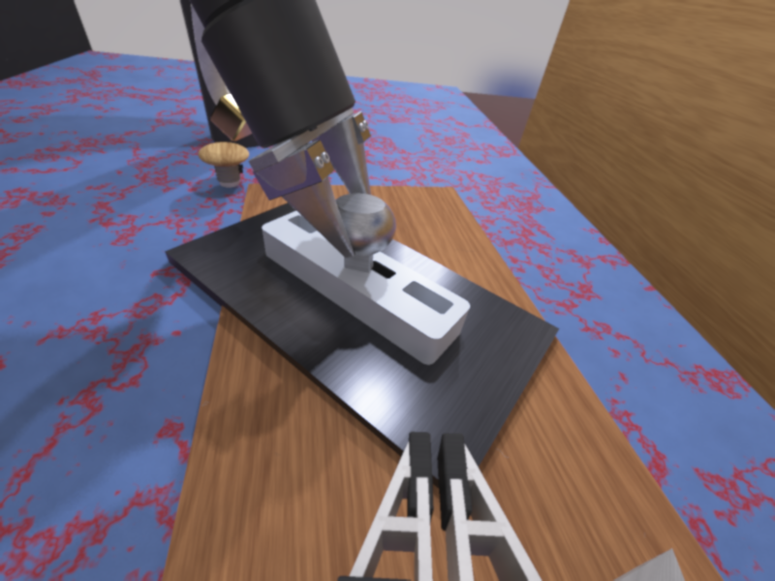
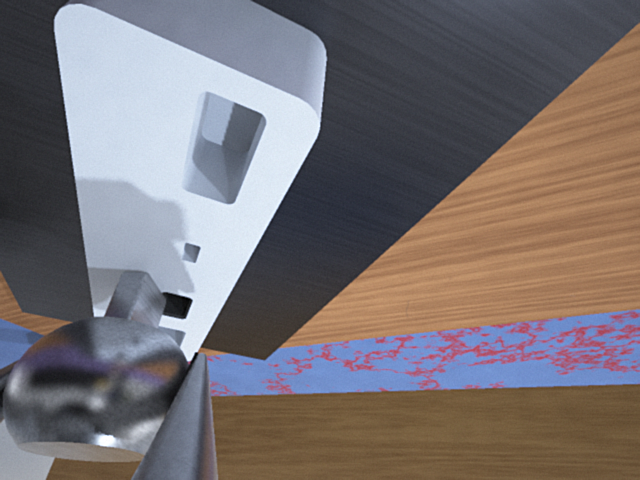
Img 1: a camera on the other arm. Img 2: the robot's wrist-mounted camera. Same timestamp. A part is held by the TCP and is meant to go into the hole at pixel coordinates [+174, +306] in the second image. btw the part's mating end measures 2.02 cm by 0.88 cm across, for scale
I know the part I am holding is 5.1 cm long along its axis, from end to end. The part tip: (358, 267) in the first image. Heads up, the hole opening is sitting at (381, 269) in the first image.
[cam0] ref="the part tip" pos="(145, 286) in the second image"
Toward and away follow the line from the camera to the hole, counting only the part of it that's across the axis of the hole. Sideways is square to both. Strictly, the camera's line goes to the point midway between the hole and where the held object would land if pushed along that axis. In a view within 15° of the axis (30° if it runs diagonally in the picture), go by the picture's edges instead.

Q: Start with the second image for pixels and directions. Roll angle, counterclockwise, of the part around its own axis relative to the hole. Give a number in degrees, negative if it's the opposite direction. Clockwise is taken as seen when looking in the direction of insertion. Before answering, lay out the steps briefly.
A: Across its tip, its midline runs from (134, 286) to (157, 286)
Matched to the hole, that would run from (133, 284) to (158, 289)
So it's rolled about 25° counterclockwise
Answer: 25
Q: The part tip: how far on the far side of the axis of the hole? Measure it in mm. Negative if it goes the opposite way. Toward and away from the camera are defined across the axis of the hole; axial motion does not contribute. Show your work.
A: The second image: tip at (145, 286), hole at (174, 306)
The first image: tip at (358, 267), hole at (381, 269)
Let g be the gap along the axis, d the offset away from the second image's camera, and s the offset to the right in the second image
s ≈ -11.7 mm
In the second image it looks -4.3 mm out along the axis: 0.92 g + 0.38 d + 0.02 s = -4.3
In the first image it looks -17.0 mm across the axis (right is positive): 0.79 d + 0.62 s = -17.0
Solving: g = 0.7 mm, d = -12.3 mm
Answer: -12.3
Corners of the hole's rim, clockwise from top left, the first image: (366, 265), (374, 260), (396, 273), (388, 278)
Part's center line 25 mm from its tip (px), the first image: (359, 237)
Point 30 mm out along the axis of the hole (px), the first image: (385, 235)
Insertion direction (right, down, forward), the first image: [-0.11, 0.74, 0.66]
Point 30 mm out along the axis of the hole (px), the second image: (148, 387)
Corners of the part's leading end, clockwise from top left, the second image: (122, 271), (147, 271), (166, 300), (144, 300)
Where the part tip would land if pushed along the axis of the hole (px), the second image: (146, 285)
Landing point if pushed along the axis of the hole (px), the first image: (358, 267)
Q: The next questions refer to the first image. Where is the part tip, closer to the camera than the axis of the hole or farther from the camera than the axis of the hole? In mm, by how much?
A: 0.9 mm closer
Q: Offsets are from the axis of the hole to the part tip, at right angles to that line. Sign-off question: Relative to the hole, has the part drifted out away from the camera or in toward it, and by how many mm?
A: In toward the camera, 0.9 mm
